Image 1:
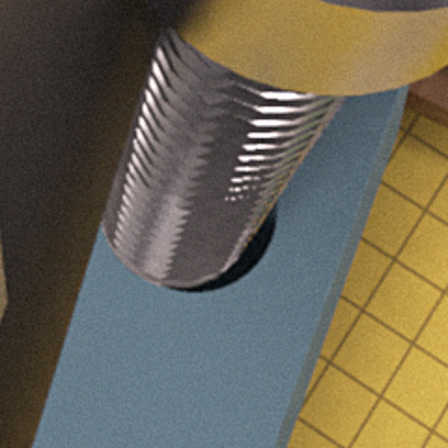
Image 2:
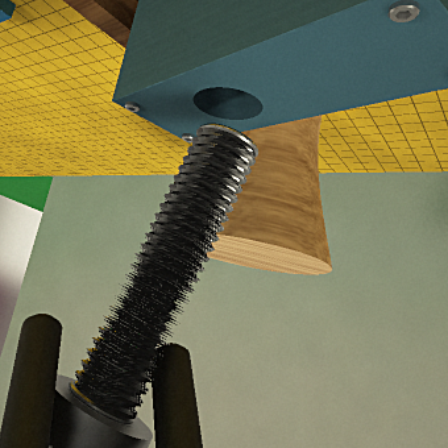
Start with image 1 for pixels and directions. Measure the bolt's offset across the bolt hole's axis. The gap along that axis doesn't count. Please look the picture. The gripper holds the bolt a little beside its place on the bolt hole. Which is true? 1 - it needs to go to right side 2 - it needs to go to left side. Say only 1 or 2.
1
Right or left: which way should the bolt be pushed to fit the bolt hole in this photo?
It should be pushed to the right.
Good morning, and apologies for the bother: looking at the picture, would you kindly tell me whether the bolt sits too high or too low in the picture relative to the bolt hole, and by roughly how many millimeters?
Too low, by 2 mm
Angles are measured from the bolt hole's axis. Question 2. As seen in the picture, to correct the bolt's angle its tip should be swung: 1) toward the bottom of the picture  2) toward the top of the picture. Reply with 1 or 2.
2
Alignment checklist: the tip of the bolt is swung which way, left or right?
left
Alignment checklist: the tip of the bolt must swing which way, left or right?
right
